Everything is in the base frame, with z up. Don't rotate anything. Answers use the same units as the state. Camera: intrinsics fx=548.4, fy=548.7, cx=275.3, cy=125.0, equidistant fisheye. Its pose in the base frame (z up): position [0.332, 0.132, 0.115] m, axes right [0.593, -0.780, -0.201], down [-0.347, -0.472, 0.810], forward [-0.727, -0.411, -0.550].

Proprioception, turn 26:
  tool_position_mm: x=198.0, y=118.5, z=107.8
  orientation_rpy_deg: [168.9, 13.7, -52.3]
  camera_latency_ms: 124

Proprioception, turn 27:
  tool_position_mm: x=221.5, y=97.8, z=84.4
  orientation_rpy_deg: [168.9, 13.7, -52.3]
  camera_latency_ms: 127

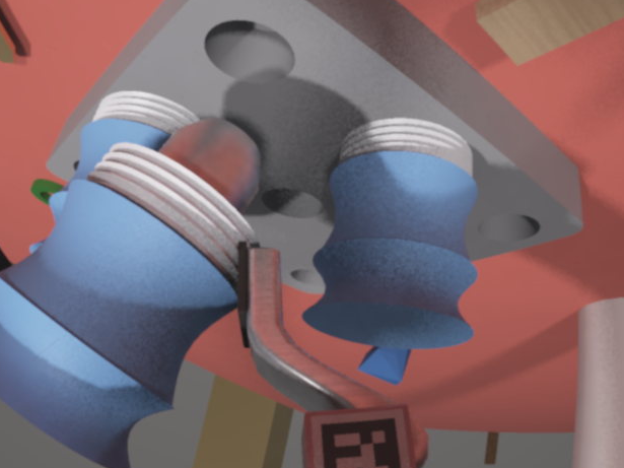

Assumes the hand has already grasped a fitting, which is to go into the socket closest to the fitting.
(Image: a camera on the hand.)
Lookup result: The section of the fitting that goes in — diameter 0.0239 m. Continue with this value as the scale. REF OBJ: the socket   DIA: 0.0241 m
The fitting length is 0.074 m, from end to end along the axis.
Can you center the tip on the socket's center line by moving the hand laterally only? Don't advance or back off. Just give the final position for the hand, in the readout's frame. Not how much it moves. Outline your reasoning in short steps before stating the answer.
Now at x=221.5, y=97.8, z=84.4
Move by x=2.8, y=3.4, z=0.0
x: 221.5 + 2.8 = 224.3
y: 97.8 + 3.4 = 101.2
z: 84.4 + 0.0 = 84.4
Final answer: x=224.3, y=101.2, z=84.4

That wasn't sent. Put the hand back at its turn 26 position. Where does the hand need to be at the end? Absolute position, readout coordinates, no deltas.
x=198.0, y=118.5, z=107.8
